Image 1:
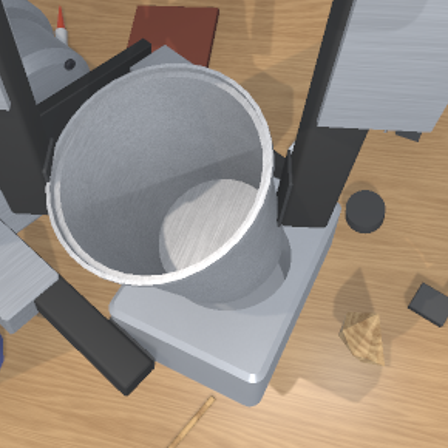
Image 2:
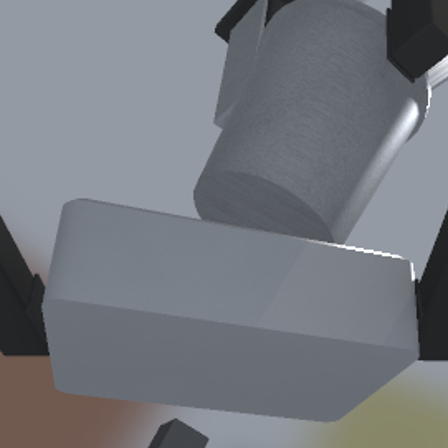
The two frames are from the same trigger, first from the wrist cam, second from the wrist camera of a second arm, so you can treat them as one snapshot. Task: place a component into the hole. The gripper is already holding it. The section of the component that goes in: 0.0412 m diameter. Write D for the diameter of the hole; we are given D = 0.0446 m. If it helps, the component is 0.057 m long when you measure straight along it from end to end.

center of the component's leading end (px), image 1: (218, 238)
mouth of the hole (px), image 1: (226, 252)
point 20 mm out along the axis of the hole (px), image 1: (227, 218)
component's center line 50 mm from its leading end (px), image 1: (164, 178)
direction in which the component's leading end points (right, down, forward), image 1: [0.25, 0.35, 0.90]
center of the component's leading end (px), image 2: (263, 228)
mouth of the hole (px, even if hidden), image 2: (233, 283)
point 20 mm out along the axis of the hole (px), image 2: (238, 216)
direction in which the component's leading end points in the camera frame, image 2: [-0.41, 0.84, -0.37]
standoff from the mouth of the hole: 18 mm
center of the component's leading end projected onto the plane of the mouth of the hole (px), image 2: (260, 288)
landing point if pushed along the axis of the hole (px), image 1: (218, 267)

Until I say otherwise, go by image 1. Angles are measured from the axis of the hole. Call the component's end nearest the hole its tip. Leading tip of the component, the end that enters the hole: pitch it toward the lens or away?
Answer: Toward the lens

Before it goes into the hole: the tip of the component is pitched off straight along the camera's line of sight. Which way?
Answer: Away from the lens

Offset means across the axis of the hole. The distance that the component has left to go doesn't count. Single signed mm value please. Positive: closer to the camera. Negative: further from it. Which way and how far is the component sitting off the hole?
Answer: 6

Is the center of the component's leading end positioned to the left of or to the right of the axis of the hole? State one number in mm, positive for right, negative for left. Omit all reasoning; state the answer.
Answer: -3

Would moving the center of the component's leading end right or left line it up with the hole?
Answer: right

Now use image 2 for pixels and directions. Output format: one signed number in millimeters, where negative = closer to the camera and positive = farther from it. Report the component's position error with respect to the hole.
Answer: 2

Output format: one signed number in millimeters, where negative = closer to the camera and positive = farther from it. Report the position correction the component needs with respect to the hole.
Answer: -2
